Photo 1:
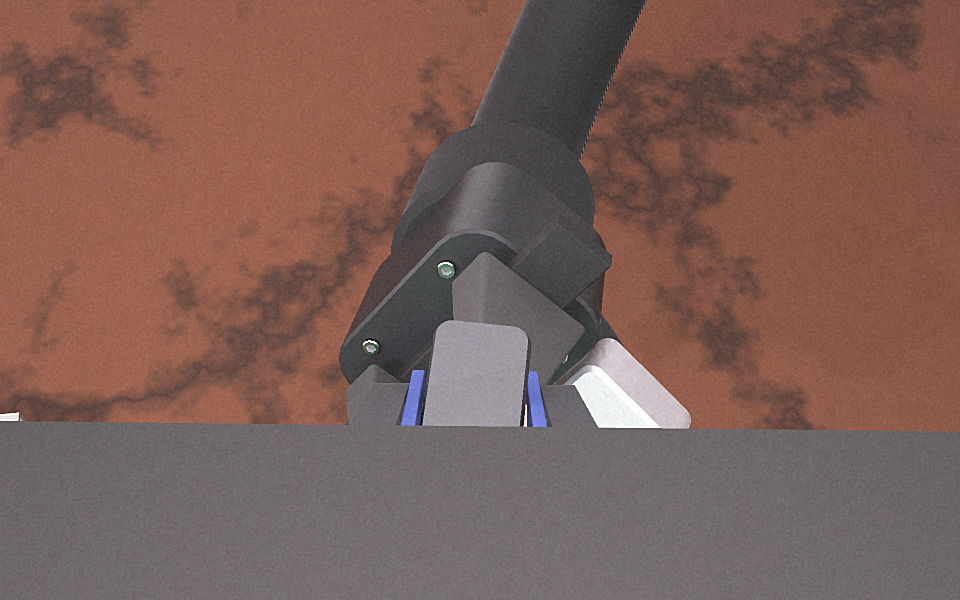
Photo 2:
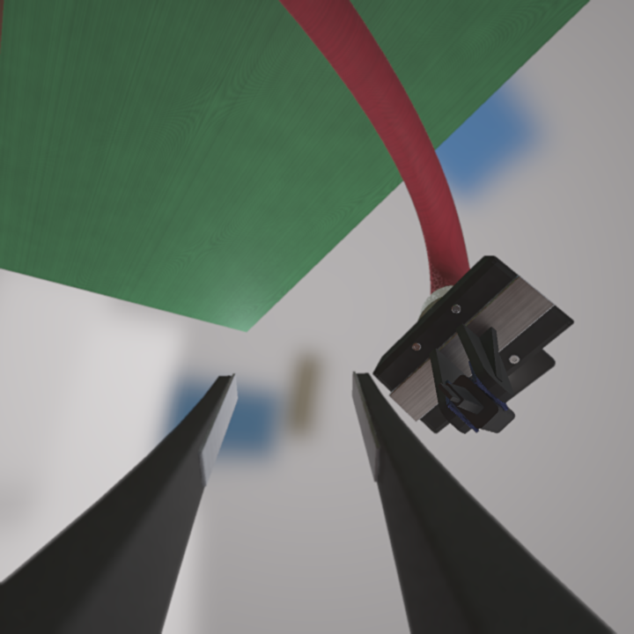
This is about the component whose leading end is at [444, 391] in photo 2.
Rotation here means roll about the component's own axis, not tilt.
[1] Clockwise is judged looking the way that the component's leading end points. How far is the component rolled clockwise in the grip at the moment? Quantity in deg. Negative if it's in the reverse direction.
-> +6

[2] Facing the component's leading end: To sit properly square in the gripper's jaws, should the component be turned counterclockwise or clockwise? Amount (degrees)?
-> Clockwise, 6°
